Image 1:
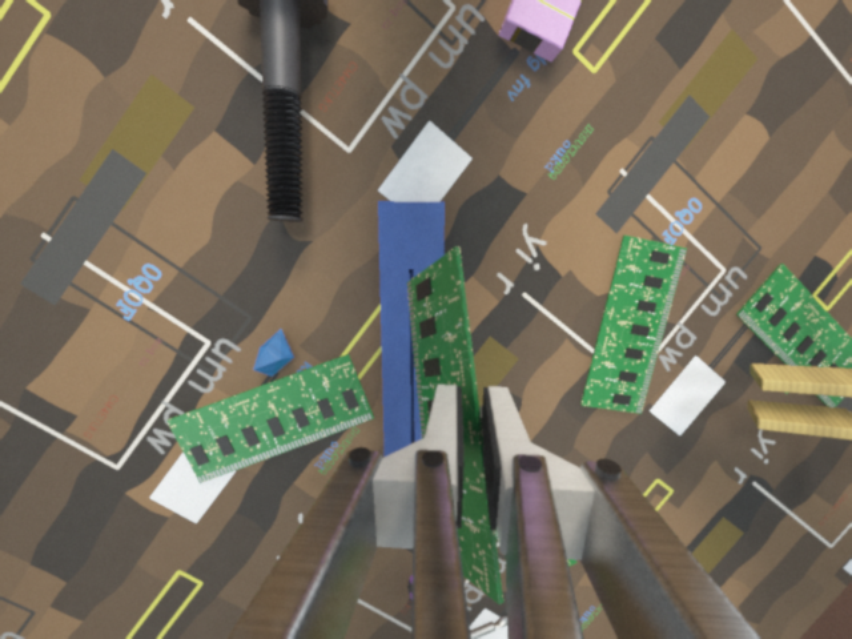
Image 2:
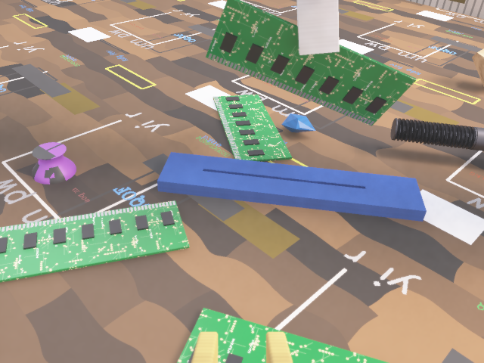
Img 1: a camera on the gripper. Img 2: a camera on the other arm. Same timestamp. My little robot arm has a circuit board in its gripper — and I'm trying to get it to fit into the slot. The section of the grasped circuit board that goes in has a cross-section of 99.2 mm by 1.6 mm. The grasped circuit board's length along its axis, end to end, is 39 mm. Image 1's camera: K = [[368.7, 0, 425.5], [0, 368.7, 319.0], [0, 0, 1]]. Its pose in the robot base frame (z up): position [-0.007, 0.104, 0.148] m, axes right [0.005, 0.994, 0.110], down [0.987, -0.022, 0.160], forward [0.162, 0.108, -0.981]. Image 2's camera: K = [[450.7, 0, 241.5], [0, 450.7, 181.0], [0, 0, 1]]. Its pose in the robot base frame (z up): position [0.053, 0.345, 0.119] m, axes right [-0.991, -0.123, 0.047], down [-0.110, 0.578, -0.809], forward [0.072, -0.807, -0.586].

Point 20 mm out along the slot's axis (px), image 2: (286, 150)
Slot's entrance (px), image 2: (283, 178)
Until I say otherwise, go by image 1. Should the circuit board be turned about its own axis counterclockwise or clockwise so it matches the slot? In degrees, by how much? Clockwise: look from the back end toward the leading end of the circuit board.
0°
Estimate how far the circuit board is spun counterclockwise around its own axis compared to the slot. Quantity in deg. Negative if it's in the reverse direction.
0
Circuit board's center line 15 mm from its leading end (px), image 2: (303, 73)
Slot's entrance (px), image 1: (412, 364)
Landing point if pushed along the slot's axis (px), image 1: (410, 366)
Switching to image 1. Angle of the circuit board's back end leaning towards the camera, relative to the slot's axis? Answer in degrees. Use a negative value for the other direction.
+16
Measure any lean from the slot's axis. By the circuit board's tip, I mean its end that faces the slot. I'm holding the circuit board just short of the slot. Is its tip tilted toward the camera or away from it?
Away from the camera.
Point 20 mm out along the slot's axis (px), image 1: (415, 375)
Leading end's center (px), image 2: (291, 92)
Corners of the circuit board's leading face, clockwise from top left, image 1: (407, 288), (410, 288), (435, 542), (431, 543)
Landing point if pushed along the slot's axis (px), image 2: (281, 177)
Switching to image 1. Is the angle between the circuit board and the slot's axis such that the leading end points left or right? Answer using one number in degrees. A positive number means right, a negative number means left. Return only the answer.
-24
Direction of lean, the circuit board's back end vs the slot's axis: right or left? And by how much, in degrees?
24° right
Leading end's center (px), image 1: (420, 408)
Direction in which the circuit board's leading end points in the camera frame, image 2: [-0.33, 0.48, 0.81]
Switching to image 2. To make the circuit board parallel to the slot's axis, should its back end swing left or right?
Left
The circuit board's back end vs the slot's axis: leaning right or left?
Right
